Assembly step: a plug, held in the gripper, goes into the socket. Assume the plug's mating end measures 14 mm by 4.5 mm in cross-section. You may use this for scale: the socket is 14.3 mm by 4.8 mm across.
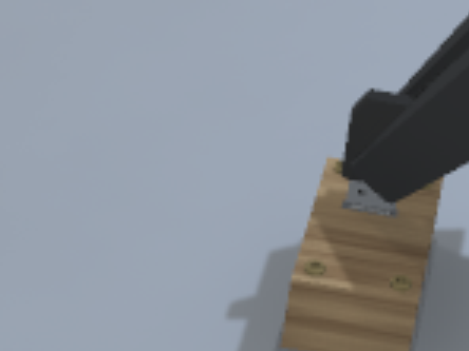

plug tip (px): [371, 202]
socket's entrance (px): [370, 206]
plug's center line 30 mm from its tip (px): [386, 114]
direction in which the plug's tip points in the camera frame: [-0.20, 0.88, 0.42]
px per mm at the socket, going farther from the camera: 1.9
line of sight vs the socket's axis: 56.4°
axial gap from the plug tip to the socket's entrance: 1.3 mm
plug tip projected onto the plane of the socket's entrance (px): [370, 206]
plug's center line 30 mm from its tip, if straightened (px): [386, 114]
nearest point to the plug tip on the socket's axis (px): [371, 202]
